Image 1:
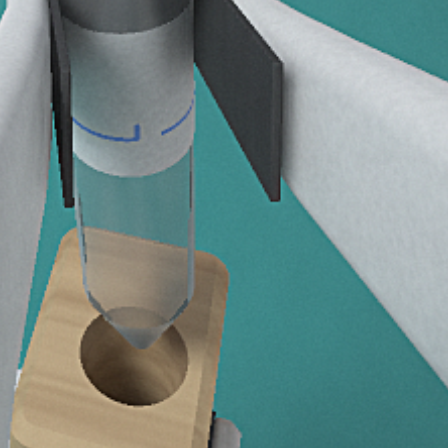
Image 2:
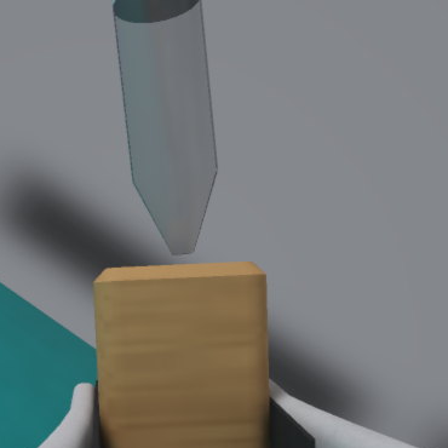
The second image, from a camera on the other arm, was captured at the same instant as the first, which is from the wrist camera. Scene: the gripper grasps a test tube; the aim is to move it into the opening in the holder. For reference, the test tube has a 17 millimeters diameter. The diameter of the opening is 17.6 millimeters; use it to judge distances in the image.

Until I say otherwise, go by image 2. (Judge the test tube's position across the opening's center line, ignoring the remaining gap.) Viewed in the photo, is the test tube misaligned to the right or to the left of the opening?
Right
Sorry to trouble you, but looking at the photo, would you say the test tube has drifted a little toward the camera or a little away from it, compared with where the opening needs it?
away
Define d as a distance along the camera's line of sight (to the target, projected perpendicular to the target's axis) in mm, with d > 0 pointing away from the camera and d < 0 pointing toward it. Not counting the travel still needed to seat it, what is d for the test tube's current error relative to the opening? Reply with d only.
1.6
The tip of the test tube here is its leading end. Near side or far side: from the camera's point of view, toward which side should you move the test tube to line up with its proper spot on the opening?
Near side
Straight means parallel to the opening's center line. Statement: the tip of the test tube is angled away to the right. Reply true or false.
true
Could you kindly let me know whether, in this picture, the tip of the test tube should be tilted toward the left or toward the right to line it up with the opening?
The tip should be tilted toward the left.
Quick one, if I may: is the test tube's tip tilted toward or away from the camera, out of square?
Away
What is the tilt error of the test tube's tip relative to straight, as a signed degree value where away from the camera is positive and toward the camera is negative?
+2°
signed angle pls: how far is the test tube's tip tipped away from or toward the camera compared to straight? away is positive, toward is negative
+2°
